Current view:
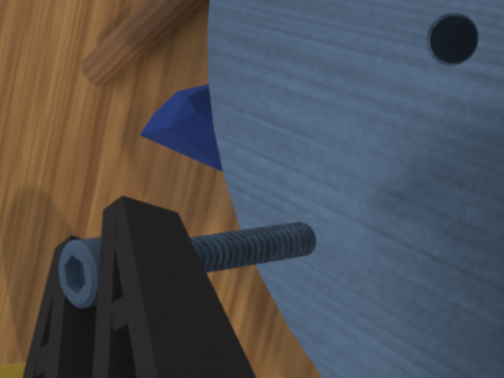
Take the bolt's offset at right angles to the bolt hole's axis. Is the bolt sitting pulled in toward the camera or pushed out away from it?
Pushed out away from the camera, 12.9 mm.
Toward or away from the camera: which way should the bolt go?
Toward the camera
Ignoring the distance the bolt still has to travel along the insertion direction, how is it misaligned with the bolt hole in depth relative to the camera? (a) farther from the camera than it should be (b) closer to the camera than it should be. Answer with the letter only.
a
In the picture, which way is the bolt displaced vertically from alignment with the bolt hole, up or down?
Down
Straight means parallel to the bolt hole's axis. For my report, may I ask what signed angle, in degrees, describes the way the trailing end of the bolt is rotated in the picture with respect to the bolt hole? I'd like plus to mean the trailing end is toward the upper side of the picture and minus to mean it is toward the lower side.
-2°
